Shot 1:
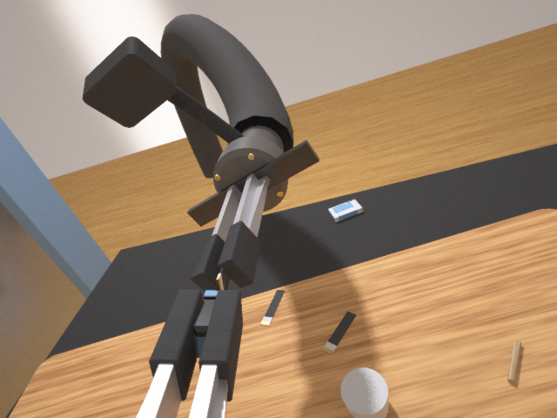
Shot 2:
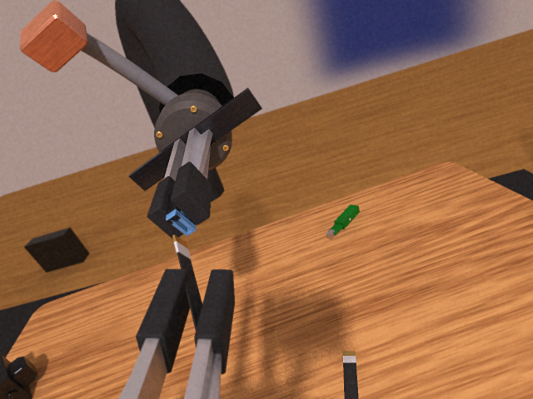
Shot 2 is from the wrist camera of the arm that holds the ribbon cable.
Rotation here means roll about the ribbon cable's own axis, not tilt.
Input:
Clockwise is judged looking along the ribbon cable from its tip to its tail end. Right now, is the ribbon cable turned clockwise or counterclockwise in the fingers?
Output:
Clockwise
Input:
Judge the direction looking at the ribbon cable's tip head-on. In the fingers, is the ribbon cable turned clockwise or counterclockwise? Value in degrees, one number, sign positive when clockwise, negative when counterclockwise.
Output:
22
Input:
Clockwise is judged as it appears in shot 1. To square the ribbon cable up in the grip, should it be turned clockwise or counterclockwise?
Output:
Counterclockwise
